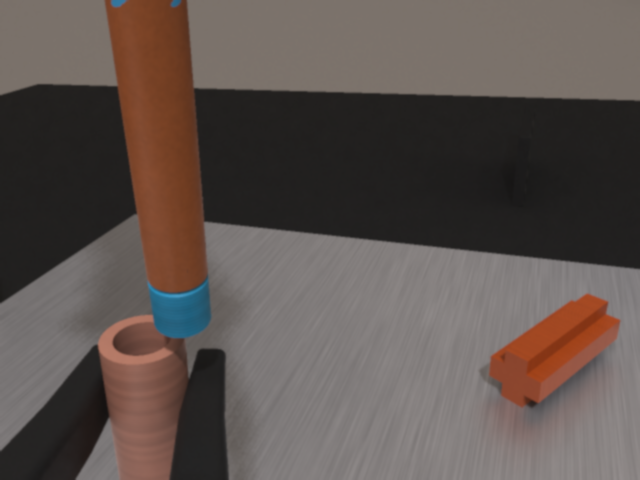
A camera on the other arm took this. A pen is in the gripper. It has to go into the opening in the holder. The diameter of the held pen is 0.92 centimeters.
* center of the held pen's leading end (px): (183, 322)
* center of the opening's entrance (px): (142, 338)
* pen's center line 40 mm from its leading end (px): (156, 88)
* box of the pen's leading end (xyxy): [160, 307, 205, 338]
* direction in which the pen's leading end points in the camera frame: [-0.05, 0.81, 0.58]
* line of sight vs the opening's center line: 55°
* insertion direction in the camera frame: [-0.03, 0.90, 0.44]
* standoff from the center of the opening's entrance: 5.8 mm
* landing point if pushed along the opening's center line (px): (185, 351)

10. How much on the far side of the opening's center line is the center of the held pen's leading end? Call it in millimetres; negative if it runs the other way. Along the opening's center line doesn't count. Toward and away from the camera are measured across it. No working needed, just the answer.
-5.4

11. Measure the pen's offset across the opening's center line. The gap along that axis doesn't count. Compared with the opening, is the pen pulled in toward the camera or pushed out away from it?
Pulled in

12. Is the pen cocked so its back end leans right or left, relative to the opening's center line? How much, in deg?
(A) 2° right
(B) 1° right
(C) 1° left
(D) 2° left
D

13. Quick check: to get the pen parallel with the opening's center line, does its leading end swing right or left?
left

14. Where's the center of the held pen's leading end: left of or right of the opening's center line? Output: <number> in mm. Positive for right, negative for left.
6.9

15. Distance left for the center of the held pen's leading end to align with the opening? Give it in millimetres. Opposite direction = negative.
6.9

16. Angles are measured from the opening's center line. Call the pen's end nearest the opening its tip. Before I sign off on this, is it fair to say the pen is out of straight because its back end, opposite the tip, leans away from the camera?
No

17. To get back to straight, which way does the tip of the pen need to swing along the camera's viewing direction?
Toward the camera
